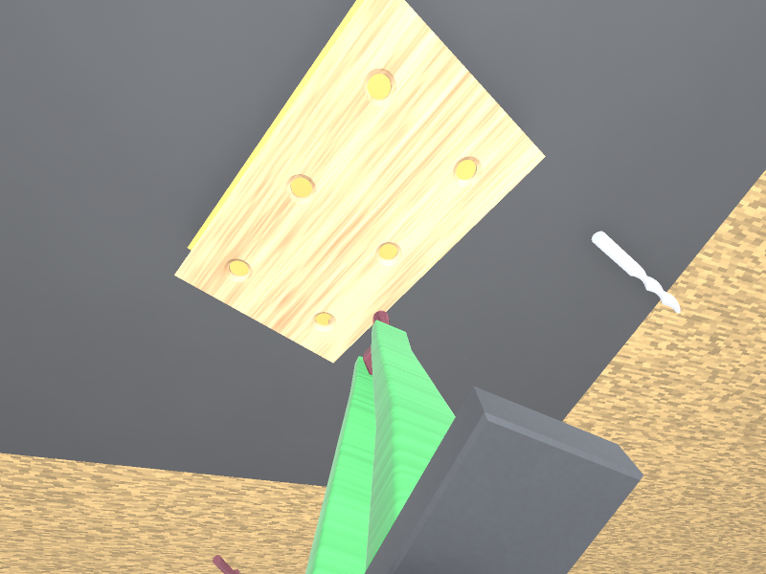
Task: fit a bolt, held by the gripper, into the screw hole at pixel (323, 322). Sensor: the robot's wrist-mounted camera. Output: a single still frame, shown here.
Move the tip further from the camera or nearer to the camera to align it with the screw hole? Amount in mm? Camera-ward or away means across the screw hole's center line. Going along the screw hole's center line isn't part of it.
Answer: Further, 10.6 mm

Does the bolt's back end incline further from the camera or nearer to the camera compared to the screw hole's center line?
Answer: Nearer
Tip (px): (381, 317)
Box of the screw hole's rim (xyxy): [314, 315, 332, 328]
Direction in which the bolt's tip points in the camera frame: [-0.01, -0.30, 0.95]
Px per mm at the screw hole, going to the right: 1.9
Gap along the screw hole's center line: 11.6 mm
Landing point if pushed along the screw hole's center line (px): (379, 304)
